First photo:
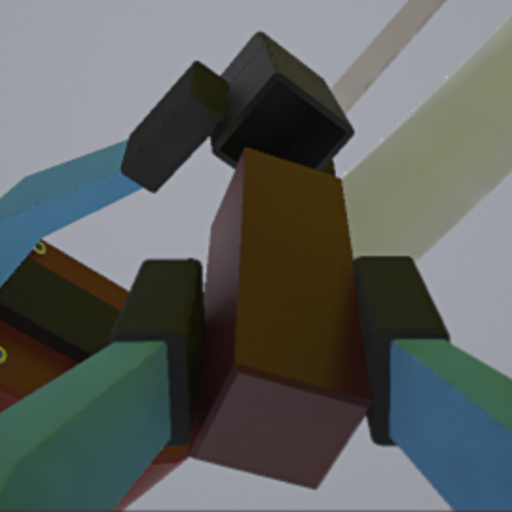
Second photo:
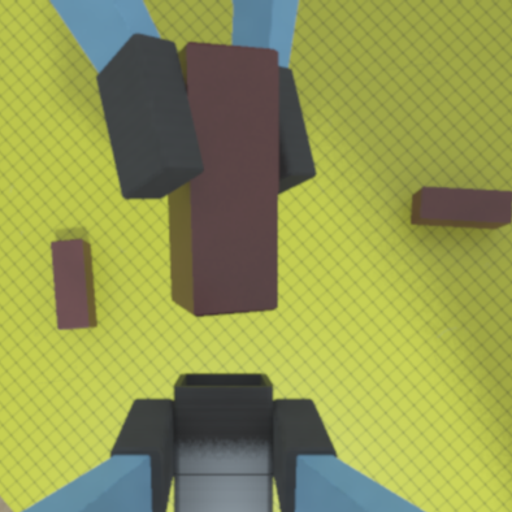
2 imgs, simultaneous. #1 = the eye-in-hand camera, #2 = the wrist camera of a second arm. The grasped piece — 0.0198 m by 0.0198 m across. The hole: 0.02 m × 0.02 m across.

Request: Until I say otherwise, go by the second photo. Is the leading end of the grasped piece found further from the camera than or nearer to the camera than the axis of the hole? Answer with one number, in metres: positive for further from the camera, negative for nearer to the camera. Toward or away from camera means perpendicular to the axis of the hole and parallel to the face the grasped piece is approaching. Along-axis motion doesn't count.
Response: -0.0064
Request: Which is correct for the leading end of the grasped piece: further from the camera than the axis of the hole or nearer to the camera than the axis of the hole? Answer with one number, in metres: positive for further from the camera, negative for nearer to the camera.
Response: -0.0064
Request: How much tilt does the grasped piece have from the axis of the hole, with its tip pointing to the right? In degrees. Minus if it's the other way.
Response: +1
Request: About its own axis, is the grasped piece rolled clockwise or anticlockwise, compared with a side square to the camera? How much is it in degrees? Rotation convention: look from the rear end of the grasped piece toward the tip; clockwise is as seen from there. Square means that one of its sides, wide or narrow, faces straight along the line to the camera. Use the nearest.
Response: Anticlockwise, 19°
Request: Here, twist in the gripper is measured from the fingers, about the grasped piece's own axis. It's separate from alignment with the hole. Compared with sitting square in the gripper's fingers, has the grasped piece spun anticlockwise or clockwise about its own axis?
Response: Clockwise
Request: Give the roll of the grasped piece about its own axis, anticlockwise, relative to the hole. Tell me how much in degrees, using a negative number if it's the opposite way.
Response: +19
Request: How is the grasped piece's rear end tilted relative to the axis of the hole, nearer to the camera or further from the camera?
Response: Nearer
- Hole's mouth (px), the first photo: [283, 141]
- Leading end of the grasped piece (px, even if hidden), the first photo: [274, 200]
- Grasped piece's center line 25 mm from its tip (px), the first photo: [276, 285]
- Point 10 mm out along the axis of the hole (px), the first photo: [290, 160]
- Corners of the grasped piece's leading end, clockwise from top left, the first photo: [247, 149], [335, 178], [300, 247], [216, 221]
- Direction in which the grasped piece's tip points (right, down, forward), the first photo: [0.02, -0.50, 0.87]
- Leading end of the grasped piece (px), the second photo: [222, 307]
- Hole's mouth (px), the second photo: [223, 379]
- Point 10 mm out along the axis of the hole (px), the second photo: [223, 339]
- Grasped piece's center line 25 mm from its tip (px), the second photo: [220, 199]
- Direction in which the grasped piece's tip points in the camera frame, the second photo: [0.02, 0.98, 0.19]
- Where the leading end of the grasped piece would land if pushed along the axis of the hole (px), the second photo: [222, 383]
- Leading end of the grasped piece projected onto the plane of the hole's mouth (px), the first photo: [263, 161]
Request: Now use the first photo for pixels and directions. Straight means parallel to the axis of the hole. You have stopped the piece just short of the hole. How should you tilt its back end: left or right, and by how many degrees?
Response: Right, 9°
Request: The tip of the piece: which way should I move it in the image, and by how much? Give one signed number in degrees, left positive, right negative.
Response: 9°
